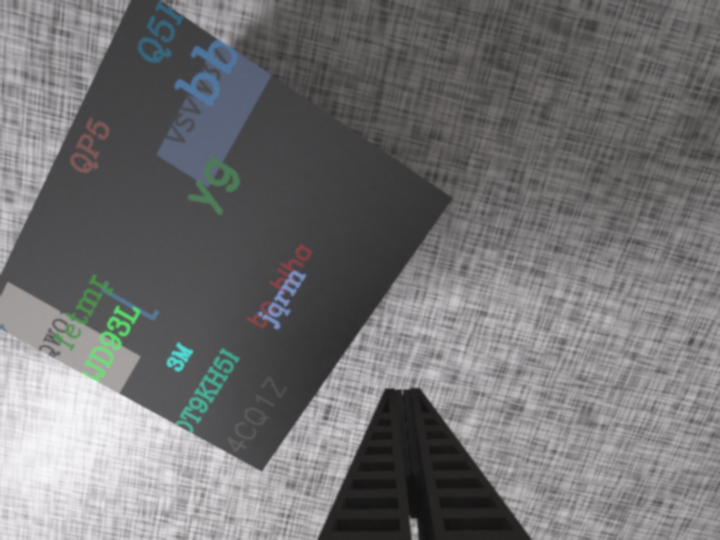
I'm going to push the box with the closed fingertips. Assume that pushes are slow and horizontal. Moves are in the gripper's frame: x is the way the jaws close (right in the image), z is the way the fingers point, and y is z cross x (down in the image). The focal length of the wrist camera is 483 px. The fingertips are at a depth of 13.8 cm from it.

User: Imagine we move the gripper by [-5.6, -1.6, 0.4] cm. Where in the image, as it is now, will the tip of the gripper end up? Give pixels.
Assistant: [200, 359]

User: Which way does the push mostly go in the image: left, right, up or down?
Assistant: left

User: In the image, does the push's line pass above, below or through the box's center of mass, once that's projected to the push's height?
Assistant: Below it

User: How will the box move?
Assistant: It slides, and turns clockwise by about 35° (seen from above).
